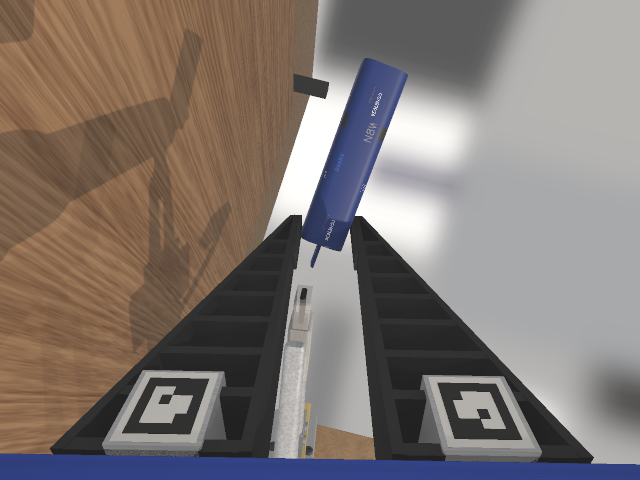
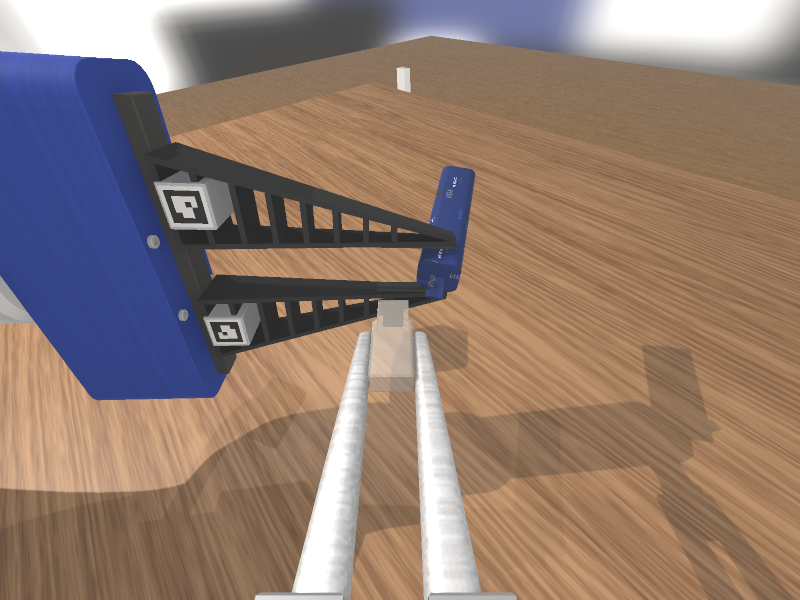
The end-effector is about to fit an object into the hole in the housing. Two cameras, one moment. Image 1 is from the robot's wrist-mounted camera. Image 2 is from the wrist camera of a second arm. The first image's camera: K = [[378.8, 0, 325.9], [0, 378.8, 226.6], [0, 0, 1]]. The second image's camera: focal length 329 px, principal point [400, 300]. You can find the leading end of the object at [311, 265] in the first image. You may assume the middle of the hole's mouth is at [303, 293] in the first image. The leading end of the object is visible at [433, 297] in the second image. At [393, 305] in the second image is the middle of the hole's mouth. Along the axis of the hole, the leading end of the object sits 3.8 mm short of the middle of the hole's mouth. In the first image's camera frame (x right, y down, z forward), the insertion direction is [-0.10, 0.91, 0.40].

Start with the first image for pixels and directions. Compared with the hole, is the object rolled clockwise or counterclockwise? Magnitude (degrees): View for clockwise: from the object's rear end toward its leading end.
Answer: 3 deg counterclockwise
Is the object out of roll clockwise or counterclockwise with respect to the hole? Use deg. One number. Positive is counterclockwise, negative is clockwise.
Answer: 3
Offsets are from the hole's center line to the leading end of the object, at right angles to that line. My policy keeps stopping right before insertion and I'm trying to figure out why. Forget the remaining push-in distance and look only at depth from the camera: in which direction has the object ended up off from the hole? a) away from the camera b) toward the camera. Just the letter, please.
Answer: a
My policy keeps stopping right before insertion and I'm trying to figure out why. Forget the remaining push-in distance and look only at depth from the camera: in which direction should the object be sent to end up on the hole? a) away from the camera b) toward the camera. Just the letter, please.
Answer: b
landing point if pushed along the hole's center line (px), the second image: [434, 303]
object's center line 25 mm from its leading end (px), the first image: [331, 212]
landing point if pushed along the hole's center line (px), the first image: [311, 272]
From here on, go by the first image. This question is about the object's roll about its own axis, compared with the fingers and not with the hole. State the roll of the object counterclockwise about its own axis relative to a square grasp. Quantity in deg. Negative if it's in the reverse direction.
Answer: 3
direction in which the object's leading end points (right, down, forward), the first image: [-0.34, 0.92, 0.18]
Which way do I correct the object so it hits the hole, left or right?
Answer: left
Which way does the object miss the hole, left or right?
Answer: right
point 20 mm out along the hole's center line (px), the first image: [307, 249]
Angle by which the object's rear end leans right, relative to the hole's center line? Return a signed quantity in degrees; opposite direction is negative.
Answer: 14
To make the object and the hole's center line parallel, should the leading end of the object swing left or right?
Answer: right
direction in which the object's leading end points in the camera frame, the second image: [-0.22, 0.79, -0.58]
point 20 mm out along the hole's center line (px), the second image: [394, 278]
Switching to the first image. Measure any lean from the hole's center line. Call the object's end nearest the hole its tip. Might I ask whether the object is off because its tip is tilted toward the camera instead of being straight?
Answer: Yes
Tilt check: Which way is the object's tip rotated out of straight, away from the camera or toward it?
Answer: The tip is rotated 12° toward the camera.
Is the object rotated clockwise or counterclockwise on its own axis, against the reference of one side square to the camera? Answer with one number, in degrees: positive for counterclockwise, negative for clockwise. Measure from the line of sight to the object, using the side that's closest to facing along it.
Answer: 6
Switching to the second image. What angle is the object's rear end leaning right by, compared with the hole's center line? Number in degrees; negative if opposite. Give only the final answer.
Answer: 13
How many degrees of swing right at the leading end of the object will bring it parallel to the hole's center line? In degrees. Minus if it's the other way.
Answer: 13
